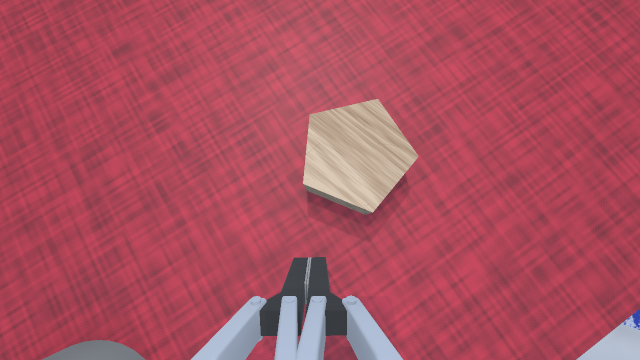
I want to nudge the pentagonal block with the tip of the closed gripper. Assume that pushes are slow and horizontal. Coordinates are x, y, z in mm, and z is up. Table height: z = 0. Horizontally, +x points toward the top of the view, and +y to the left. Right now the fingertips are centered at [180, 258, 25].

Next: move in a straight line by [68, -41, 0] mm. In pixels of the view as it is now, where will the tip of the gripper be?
[370, 161]

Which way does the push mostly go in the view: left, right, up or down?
up

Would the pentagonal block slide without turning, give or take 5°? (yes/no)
no

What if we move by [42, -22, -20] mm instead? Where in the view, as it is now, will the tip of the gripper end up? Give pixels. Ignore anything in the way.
[341, 203]
